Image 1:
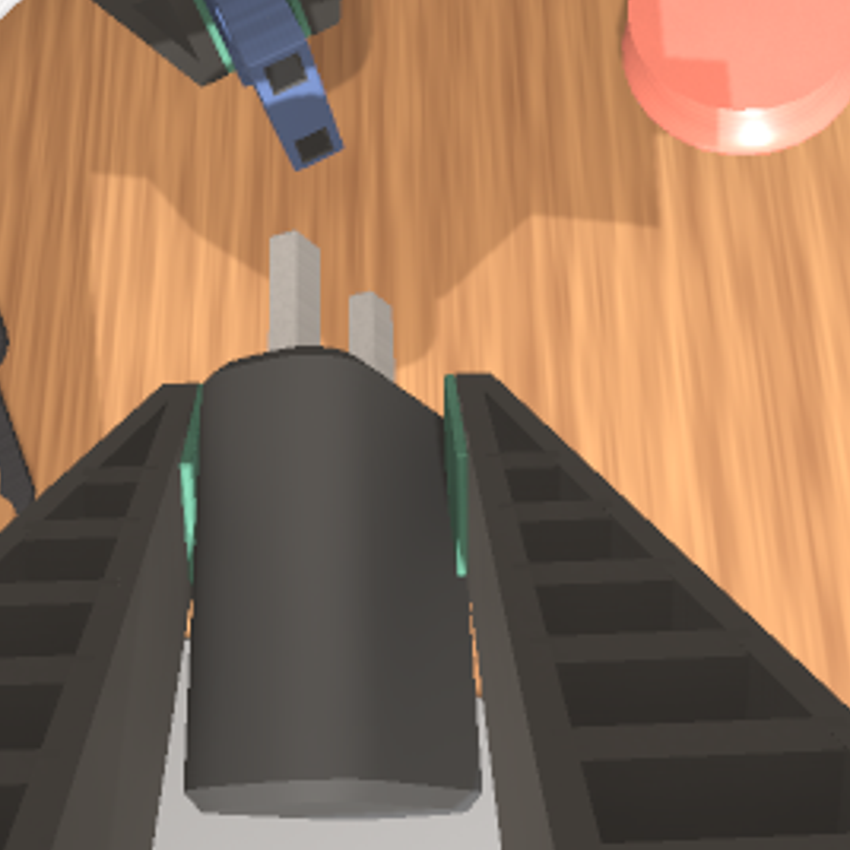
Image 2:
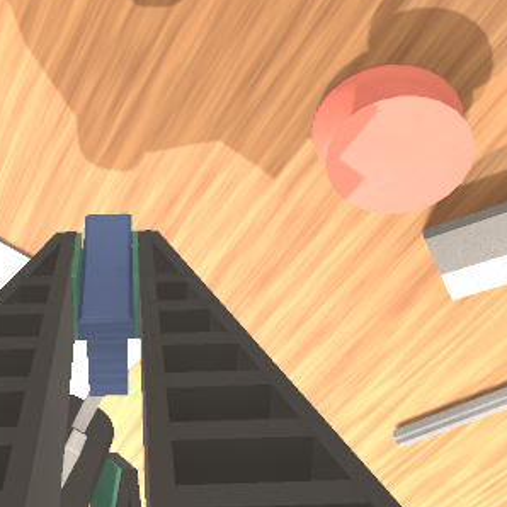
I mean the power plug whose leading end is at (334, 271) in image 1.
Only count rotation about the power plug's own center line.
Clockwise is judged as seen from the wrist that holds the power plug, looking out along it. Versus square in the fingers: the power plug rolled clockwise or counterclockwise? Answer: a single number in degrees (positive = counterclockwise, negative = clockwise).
26
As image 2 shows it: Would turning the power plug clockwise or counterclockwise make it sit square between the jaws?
Counterclockwise
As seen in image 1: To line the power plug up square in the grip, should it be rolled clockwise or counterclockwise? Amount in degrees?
Clockwise, 26 deg
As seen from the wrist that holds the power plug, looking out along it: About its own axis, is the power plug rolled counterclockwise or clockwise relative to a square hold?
Counterclockwise
